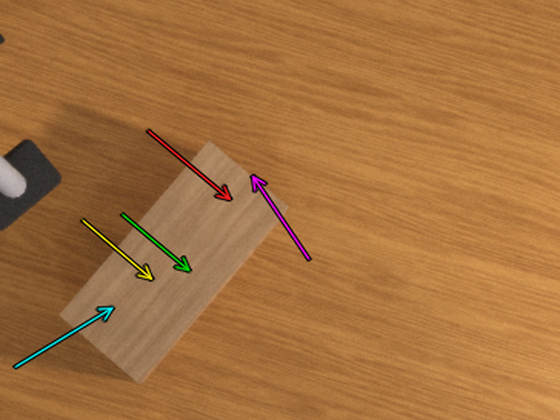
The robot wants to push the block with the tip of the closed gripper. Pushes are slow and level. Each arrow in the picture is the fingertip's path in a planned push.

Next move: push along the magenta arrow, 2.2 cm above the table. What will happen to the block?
It slides, and turns counterclockwise by about 25° (seen from above).

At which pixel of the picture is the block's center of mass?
(175, 264)
